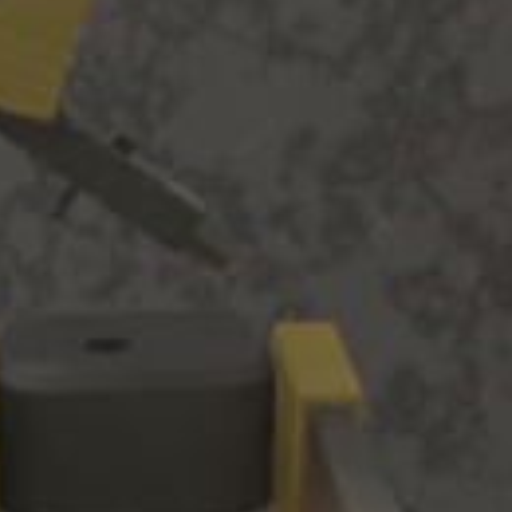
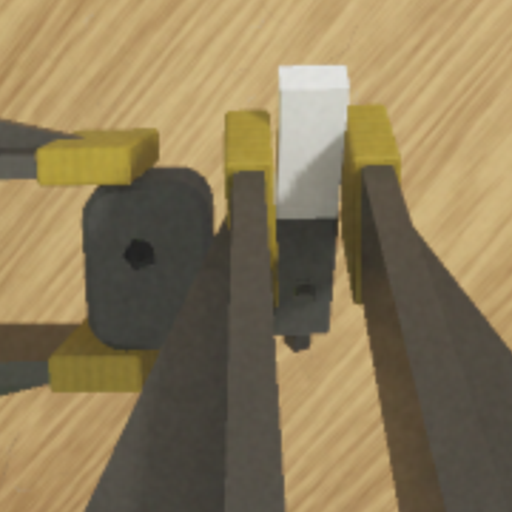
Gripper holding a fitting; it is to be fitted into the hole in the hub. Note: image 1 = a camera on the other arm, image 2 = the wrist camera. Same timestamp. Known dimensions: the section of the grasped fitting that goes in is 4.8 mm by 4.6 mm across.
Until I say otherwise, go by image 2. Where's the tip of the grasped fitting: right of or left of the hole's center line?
Right

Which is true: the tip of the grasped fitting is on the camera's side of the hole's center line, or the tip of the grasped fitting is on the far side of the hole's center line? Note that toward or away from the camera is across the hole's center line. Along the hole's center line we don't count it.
Far side

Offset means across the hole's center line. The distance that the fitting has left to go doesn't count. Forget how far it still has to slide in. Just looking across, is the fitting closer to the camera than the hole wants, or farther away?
farther away

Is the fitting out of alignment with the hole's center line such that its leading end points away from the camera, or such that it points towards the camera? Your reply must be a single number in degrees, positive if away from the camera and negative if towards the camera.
54

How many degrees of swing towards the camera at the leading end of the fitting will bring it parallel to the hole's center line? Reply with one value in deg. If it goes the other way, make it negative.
54
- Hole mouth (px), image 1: [108, 344]
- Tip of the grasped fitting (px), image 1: [229, 255]
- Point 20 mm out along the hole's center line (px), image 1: [105, 159]
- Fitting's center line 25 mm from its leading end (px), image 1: [60, 140]
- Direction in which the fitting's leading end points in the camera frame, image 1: [0.82, 0.55, 0.13]
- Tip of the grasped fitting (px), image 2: [297, 341]
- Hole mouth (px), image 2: [139, 254]
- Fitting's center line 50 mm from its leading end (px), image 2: [310, 130]
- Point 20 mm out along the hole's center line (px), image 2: [125, 287]
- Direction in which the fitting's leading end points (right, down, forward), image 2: [-0.01, 0.77, 0.64]
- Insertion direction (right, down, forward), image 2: [0.00, -0.07, 1.00]
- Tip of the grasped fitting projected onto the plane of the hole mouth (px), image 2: [297, 338]
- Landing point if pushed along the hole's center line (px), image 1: [229, 270]
